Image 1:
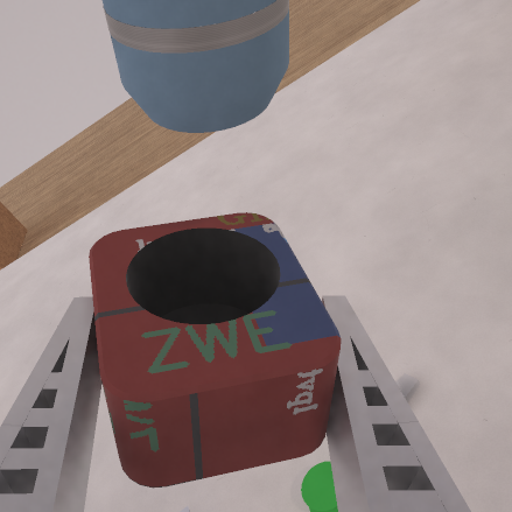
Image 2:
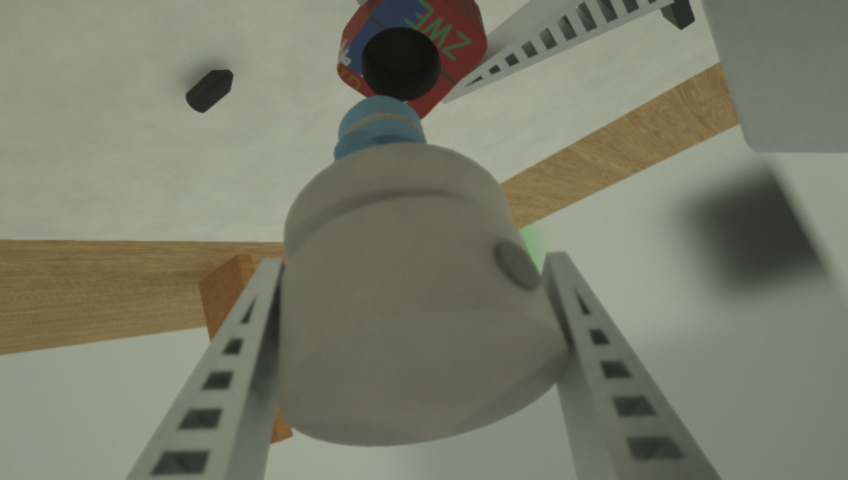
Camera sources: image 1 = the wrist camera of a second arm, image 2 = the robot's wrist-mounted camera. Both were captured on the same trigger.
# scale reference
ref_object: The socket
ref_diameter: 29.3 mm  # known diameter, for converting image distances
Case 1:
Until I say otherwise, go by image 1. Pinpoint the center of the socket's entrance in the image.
(203, 271)

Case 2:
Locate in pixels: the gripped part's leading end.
(208, 98)

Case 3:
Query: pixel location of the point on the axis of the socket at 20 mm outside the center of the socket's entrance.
(198, 177)

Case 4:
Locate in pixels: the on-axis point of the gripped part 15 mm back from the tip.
(197, 4)

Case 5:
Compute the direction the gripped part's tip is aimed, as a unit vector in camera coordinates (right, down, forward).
[0.10, 0.69, 0.71]

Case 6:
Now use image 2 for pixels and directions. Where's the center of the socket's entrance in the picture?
(400, 66)

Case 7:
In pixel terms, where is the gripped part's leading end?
(378, 124)

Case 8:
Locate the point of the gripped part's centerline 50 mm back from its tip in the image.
(399, 237)

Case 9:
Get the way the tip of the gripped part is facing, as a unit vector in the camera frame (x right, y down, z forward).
[-0.17, -0.74, 0.65]

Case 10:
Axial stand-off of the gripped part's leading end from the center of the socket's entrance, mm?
30.5 mm

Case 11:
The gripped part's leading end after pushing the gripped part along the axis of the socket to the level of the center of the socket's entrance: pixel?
(381, 75)

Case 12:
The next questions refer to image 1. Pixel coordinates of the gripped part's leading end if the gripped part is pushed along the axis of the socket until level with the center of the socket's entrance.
(212, 246)

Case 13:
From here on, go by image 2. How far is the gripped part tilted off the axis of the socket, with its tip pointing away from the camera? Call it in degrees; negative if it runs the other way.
+1

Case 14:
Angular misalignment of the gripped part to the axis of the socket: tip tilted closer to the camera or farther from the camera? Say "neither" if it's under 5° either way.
neither

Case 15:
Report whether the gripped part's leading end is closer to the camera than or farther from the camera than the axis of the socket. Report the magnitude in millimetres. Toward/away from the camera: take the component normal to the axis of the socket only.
farther, 3.7 mm

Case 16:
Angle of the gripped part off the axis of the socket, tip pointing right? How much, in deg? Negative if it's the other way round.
-8

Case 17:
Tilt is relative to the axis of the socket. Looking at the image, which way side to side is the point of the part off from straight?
Left

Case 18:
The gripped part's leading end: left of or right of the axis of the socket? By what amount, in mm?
left, 7.0 mm

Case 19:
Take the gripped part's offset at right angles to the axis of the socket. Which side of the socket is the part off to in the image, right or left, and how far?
Left, 7.0 mm

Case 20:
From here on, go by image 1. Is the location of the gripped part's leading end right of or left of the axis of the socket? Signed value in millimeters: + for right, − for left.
+2.1

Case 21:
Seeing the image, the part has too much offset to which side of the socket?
The right
